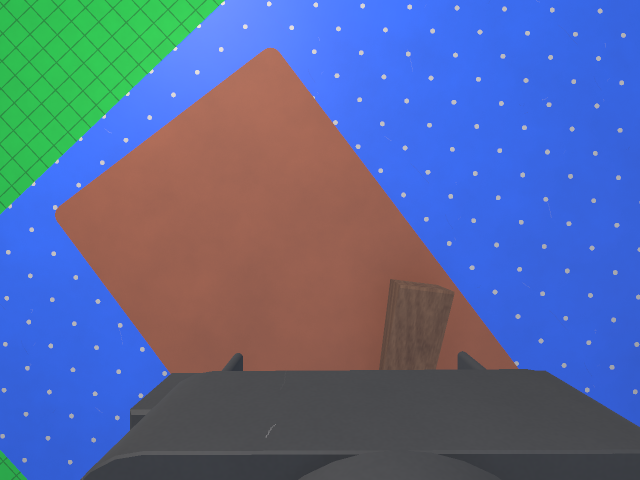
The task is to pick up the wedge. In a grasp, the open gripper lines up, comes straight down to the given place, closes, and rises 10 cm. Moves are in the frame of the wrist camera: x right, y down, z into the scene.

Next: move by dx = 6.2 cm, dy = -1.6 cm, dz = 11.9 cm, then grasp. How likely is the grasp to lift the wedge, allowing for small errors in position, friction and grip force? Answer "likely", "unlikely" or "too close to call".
likely

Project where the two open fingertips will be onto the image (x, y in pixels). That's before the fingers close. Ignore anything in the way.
[354, 292] and [477, 291]

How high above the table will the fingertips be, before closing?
1.3 cm

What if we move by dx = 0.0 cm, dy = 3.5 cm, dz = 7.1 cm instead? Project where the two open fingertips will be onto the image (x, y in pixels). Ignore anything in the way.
[266, 381] and [414, 380]

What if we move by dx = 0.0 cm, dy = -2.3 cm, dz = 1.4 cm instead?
[249, 309] and [445, 308]

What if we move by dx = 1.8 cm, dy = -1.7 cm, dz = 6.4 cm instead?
[293, 304] and [446, 303]

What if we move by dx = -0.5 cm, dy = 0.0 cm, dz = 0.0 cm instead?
[231, 367] and [444, 365]

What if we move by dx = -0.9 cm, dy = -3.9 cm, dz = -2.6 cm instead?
[203, 290] and [458, 287]

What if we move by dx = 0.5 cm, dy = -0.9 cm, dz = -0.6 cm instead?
[252, 351] and [475, 349]

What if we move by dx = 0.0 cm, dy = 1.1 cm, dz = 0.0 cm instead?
[243, 390] and [456, 389]

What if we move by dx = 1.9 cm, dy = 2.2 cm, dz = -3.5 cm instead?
[275, 463] and [549, 462]
